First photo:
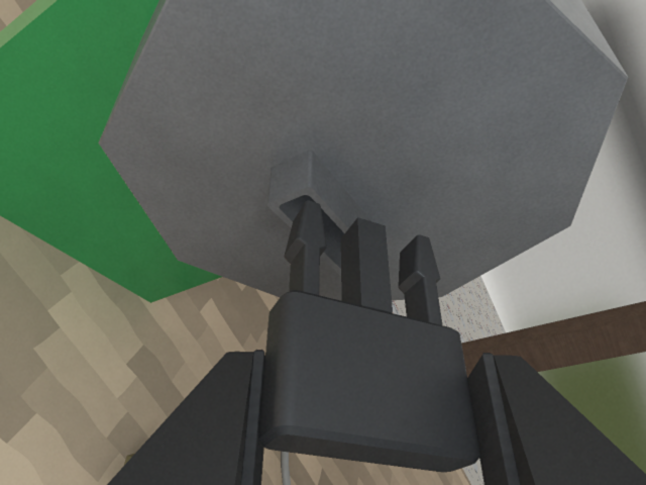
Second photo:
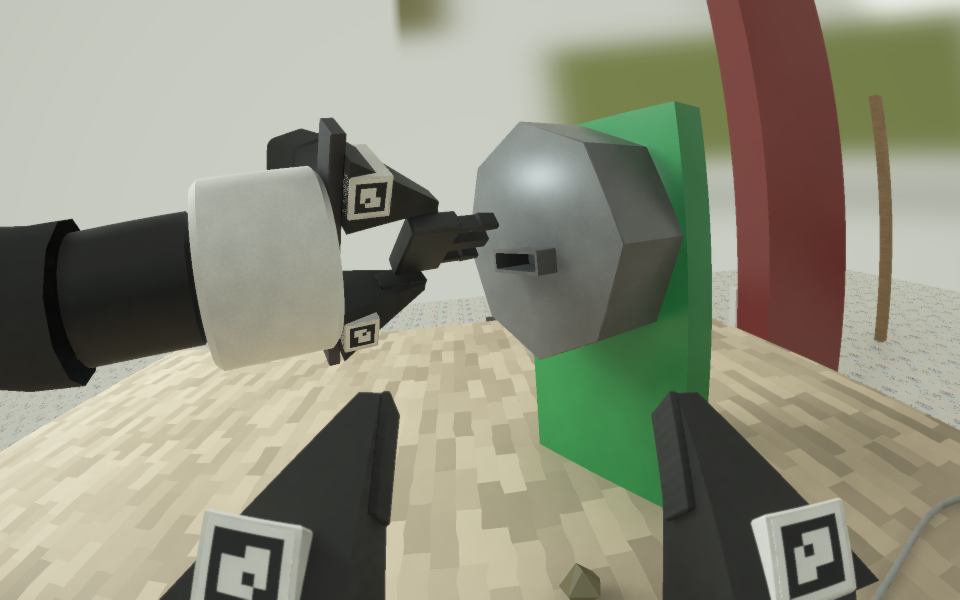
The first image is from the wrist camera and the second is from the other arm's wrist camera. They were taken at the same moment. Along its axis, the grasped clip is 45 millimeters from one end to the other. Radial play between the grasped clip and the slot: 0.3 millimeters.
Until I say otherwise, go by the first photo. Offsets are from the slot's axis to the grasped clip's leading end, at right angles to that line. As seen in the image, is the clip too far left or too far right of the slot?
Too far right

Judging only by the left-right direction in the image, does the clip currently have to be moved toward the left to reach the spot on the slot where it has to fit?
Yes

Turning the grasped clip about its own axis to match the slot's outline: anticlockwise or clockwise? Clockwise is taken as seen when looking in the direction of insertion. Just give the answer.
clockwise

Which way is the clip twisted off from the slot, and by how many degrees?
Counterclockwise, 34°

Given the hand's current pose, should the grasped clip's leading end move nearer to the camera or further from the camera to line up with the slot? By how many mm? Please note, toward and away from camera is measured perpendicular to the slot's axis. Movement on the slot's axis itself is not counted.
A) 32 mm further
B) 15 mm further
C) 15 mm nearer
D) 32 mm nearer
B

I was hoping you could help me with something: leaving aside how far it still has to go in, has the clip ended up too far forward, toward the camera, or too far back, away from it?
forward

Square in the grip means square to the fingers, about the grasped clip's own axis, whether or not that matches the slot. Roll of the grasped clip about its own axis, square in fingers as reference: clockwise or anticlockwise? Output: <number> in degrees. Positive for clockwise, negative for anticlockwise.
24
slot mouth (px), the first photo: (328, 238)
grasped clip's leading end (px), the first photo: (362, 230)
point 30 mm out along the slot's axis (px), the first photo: (328, 349)
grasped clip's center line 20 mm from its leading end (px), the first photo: (366, 313)
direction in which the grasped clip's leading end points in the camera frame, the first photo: [0.01, -0.80, 0.60]
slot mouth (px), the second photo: (514, 262)
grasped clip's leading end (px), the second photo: (484, 236)
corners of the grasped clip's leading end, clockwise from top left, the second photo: (493, 212), (499, 225), (476, 258), (471, 245)
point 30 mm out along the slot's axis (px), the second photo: (461, 270)
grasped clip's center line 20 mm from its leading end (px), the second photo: (448, 240)
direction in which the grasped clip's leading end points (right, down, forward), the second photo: [0.85, -0.17, 0.51]
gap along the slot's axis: 10 mm
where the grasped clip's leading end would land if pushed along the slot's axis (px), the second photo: (500, 234)
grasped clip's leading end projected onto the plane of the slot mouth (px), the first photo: (360, 196)

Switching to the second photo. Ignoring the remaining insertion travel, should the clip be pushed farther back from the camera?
No.
